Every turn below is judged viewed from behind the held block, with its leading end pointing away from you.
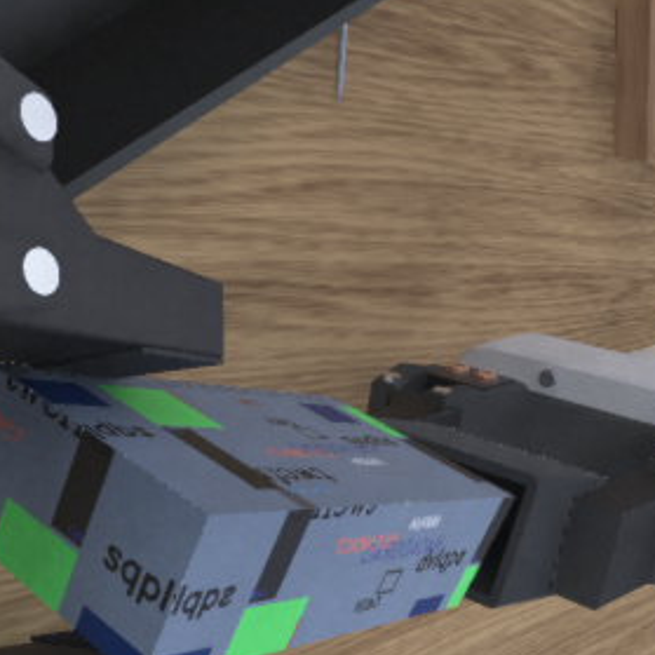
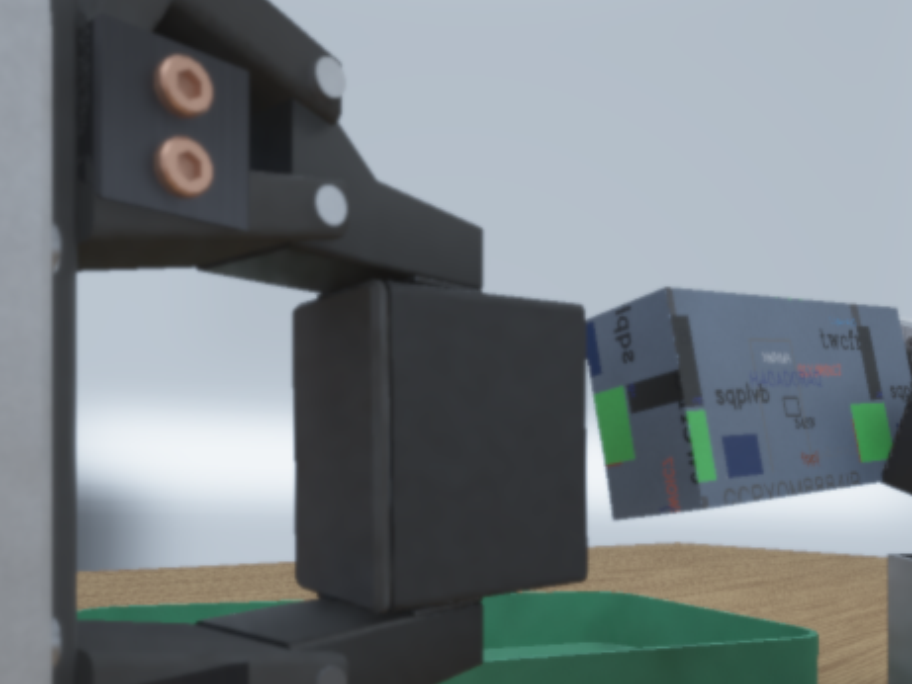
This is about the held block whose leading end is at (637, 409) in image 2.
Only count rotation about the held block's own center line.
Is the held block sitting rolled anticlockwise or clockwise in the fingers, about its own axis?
Clockwise

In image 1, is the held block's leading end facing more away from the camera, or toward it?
Away
